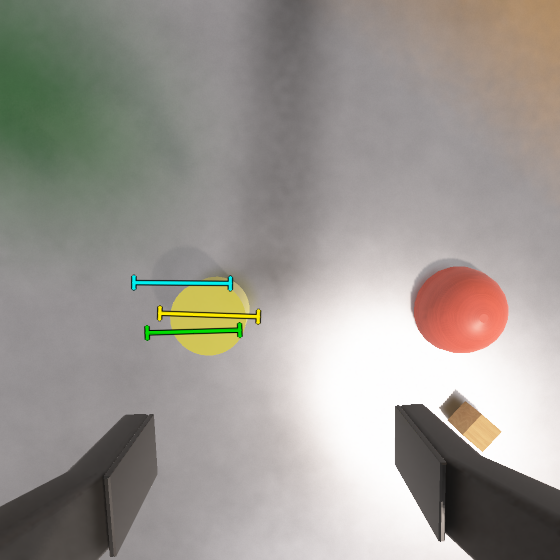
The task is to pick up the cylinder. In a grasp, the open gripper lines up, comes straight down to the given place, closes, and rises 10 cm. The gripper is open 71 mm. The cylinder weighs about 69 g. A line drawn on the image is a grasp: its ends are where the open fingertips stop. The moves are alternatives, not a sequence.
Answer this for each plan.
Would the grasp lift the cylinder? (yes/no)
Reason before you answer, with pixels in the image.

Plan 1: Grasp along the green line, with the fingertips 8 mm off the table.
Open fingertips: (147, 332) and (239, 330)
Way in: a finger hits the cylinder at (237, 326).
Answer: no

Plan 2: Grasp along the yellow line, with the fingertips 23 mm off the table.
Open fingertips: (159, 313) and (258, 316)
Way in: clear.
The fingers overlap it by 14 mm from their tips.
Width at the pads: 51 mm
Once gripped, the pads press on it head-on.
Weight: about 69 g
Center of mass: (212, 313), 0 mm horizontally from the middle of where it's gripped
The pads can hold that.
Answer: yes
